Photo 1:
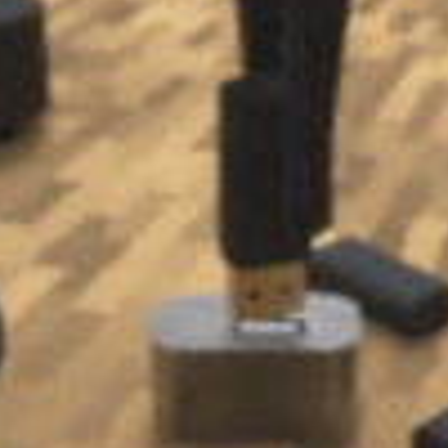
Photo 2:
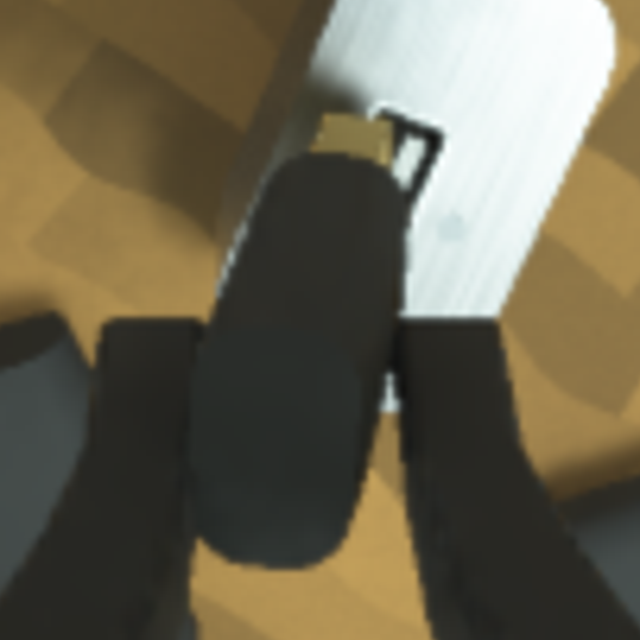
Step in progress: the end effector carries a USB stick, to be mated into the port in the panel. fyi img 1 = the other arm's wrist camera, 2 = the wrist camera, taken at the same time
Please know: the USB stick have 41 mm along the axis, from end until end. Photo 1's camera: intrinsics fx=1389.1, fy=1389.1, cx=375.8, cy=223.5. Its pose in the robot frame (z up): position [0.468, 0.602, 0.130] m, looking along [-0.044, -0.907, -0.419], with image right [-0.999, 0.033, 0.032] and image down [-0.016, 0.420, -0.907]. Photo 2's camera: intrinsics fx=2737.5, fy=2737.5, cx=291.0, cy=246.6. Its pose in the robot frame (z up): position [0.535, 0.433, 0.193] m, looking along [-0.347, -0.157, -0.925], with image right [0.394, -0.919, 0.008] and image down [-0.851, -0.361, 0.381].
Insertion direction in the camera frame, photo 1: [-0.03, 0.91, 0.42]
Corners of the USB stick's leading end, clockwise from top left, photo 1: (226, 311), (296, 298), (304, 314), (234, 327)
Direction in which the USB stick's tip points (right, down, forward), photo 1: [-0.05, 0.84, 0.54]
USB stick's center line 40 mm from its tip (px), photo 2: (275, 439)
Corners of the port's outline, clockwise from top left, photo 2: (378, 105), (450, 132), (378, 292), (308, 266)
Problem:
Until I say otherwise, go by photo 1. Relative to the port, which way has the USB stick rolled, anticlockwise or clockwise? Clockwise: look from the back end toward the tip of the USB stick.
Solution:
Anticlockwise
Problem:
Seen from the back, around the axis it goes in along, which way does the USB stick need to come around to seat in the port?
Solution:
Clockwise
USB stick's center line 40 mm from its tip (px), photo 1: (267, 94)
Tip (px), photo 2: (352, 200)
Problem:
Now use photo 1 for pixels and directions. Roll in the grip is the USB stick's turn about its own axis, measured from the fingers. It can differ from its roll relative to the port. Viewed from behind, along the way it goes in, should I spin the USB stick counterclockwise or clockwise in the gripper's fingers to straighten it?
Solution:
counterclockwise
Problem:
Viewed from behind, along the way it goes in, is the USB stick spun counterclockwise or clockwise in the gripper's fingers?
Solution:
clockwise
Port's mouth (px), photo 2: (378, 200)
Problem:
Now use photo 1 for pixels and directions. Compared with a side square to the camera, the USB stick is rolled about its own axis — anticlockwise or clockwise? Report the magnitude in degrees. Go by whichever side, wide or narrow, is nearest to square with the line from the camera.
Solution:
Unclear from this view: somewhere between 10° anticlockwise and 39° anticlockwise. A closer look or another angle would help.
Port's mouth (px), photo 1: (269, 325)
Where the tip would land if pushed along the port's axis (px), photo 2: (351, 181)
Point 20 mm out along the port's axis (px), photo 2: (390, 317)
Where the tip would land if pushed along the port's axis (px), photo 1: (265, 332)
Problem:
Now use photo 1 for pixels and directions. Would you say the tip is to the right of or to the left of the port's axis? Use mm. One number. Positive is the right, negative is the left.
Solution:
-0.6
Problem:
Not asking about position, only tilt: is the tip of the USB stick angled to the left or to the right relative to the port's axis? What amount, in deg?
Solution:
0°
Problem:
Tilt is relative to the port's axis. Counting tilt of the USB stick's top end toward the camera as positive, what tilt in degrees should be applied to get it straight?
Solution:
-8°
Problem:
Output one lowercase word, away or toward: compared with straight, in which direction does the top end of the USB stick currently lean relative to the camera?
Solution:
toward
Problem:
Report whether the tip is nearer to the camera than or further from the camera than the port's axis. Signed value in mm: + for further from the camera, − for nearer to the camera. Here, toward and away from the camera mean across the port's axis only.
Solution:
-2.3
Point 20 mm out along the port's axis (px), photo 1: (269, 215)
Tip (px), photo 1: (265, 313)
